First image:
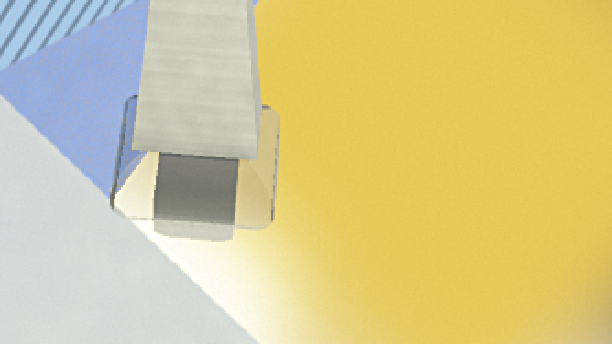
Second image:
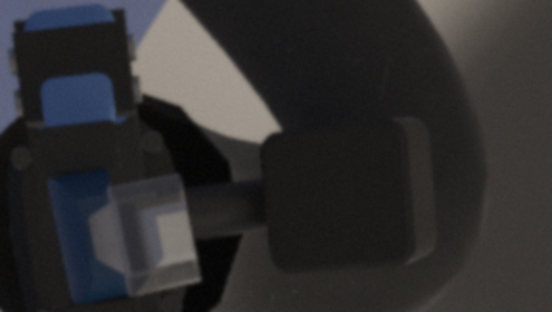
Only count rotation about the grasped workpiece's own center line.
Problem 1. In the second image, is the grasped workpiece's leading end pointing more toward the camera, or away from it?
toward

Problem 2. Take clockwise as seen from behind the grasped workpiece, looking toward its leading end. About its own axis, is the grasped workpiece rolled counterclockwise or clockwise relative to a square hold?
clockwise
